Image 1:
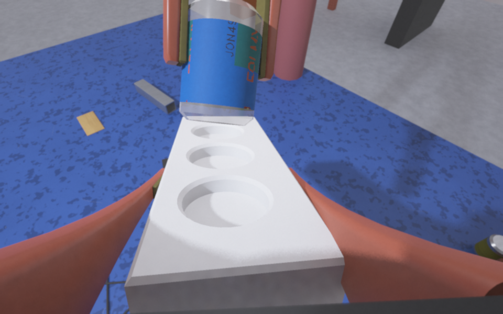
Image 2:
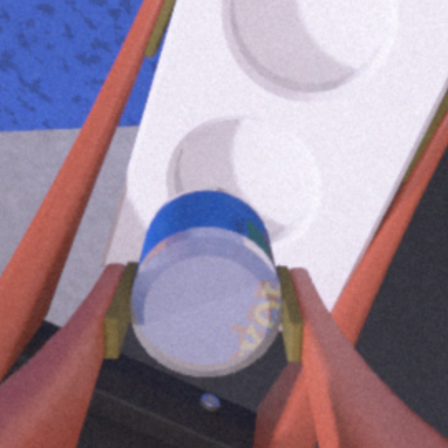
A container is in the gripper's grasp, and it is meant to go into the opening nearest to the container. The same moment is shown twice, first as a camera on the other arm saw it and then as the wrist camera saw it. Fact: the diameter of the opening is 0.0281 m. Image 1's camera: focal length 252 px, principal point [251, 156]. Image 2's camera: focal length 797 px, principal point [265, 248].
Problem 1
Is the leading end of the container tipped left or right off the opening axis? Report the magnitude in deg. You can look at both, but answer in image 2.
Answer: Left, 6°
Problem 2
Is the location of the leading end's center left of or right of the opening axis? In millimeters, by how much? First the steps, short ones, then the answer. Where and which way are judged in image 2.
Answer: Leading end at [207, 242], opening at [242, 188]
Gap along the axis ≈ 24.5 mm
Pushed straight in, it lands at [230, 180]
Its miss has a component of 14.9 px left
Scale that way ≈ 5.12 px/mm
Offset = 14.9 / 5.12 = 2.9 mm
So: Left, 2.9 mm
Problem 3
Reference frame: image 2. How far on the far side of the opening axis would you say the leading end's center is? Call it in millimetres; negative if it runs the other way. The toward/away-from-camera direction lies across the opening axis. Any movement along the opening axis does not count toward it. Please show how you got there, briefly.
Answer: Image 2: leading end at [207, 242], opening at [242, 188]
Image 1: leading end at [216, 122], opening at [226, 196]
Let g be the gap along the axis, d the offset away from image 2's camera, and s the offset to the right in image 2
s ≈ -2.9 mm
In image 2 it looks 10.5 mm out along the axis: 0.46 g + 0.89 d + 0.02 s = 10.5
In image 1 it looks 21.0 mm out along the axis: 0.85 g - 0.53 d + 0.05 s = 21.0
Solving: g = 24.4 mm, d = -0.8 mm
So: -0.8
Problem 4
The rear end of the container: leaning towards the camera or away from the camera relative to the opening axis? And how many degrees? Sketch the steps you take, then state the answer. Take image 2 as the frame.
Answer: Leading end at [207, 242]
30 mm back along its center line: [206, 314]
If it were straight, that would be at [168, 351]
The difference has a component of 42.2 px towards the camera
At about 5.85 px/mm, that's 42.2 / 5.85 = 7.2 mm
Its rear end leans asin(7.2 / 30) = 14° that way, so its leading end points away from the camera
So: Towards, 14°
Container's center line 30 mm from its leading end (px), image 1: [226, 10]
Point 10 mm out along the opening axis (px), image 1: [226, 168]
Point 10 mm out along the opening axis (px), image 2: [235, 212]
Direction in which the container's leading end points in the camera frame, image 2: [-0.06, -0.33, 0.94]
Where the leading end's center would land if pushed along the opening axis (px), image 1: [217, 195]
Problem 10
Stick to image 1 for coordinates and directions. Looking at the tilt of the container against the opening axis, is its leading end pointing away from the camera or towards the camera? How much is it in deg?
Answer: Towards, 14°
